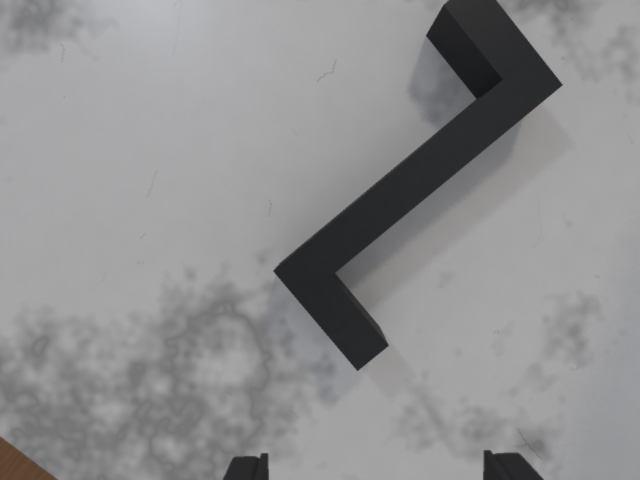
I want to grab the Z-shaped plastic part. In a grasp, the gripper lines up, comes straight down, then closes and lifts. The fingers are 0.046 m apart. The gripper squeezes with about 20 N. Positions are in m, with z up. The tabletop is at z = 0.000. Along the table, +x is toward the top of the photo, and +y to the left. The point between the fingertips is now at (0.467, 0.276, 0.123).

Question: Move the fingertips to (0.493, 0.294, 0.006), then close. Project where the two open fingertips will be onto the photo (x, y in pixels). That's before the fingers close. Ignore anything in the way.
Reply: (261, 275) and (356, 274)

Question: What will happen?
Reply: It's held firmly, and lifts cleanly.

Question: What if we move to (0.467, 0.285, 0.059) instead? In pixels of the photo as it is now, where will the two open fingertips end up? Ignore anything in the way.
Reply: (267, 368) and (393, 366)
